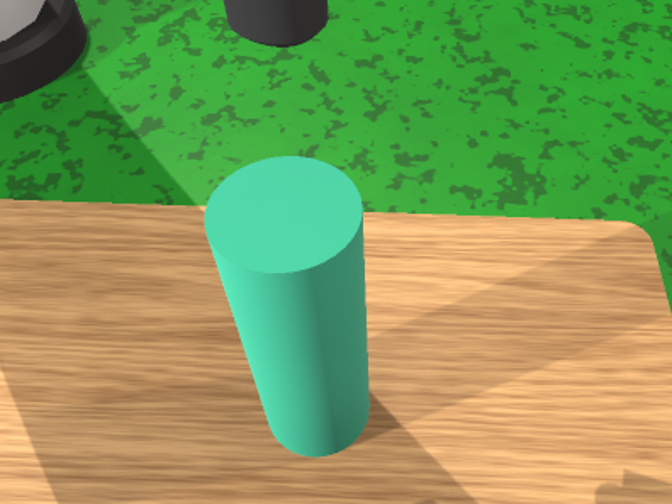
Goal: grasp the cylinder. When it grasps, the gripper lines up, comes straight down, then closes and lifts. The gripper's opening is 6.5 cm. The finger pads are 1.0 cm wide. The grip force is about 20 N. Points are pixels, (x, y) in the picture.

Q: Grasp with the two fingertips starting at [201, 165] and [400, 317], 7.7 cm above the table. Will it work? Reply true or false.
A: true
